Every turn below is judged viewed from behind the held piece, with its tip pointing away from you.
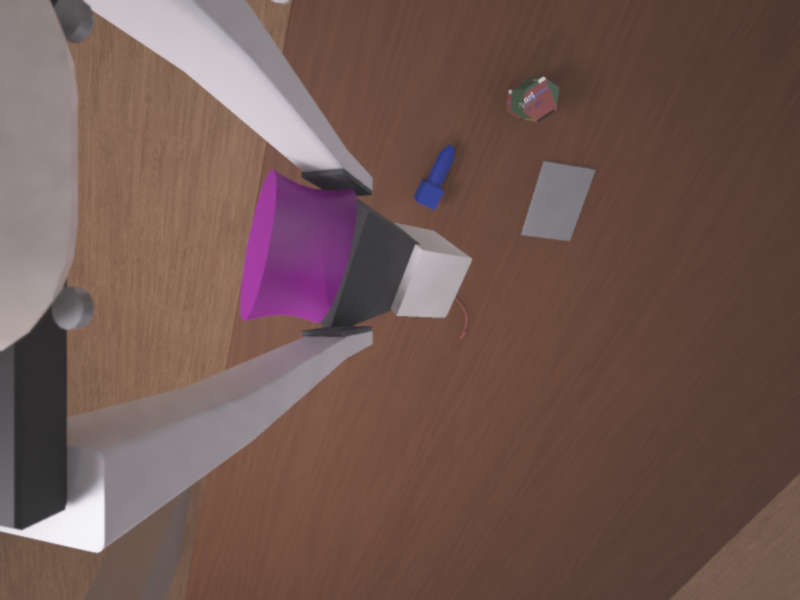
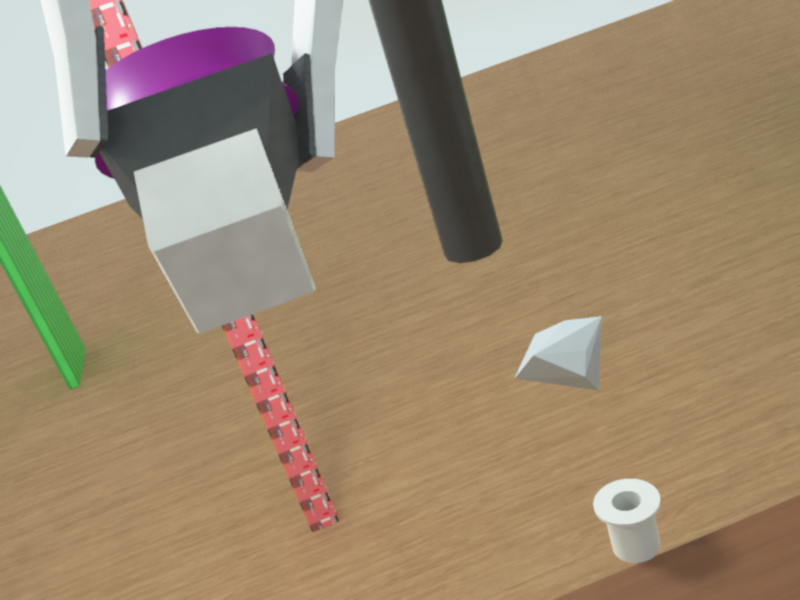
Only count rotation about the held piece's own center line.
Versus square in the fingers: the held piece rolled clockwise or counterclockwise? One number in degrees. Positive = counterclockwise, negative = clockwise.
-31
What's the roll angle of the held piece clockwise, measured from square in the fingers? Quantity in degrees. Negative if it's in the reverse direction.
31
